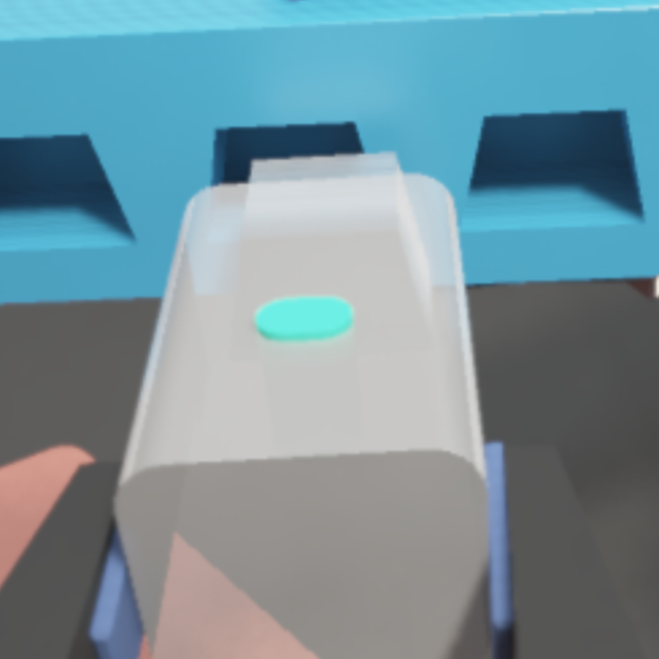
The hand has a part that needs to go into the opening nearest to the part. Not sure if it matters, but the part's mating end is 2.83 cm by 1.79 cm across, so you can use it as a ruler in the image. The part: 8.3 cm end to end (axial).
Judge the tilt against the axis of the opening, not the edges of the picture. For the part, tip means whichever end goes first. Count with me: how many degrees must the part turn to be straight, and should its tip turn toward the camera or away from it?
2 degrees, toward the camera.
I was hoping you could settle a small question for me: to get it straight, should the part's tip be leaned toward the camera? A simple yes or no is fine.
Yes
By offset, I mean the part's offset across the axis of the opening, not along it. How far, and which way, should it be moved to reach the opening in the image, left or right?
6 mm left
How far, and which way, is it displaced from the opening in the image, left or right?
6 mm right
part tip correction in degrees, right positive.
2
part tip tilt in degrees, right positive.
-2
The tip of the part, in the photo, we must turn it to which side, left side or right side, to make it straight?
right
